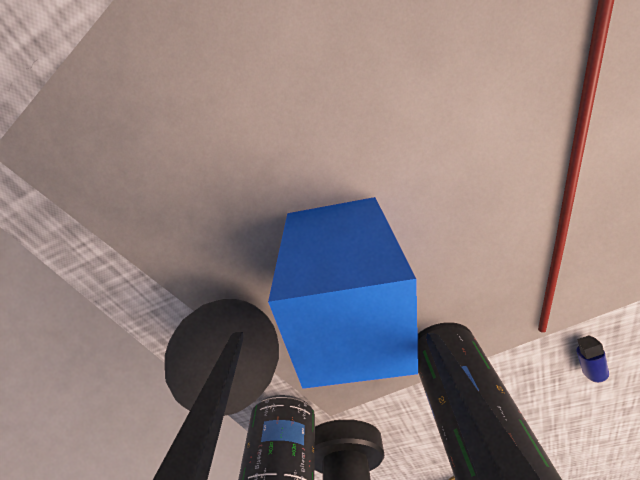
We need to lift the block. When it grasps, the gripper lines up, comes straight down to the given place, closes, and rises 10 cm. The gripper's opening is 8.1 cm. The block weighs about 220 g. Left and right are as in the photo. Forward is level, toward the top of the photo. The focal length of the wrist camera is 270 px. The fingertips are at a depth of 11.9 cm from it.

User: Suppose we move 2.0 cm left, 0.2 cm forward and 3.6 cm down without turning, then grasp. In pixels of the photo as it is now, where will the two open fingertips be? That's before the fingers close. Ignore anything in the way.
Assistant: [221, 278] and [368, 280]

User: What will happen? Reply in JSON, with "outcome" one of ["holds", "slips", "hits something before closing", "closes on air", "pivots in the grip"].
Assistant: {"outcome": "hits something before closing"}

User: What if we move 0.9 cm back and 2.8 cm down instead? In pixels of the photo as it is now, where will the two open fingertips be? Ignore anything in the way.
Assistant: [257, 303] and [405, 305]

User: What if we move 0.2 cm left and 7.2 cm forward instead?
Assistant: [201, 172] and [466, 177]

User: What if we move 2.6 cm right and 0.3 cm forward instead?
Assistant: [303, 329] and [487, 331]

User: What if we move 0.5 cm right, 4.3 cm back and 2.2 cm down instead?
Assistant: [270, 352] and [406, 353]

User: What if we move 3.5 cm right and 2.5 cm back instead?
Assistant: [323, 369] and [487, 370]

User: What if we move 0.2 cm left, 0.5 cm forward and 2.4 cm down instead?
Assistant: [249, 289] and [408, 291]

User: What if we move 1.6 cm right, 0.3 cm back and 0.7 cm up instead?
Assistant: [279, 351] and [468, 352]
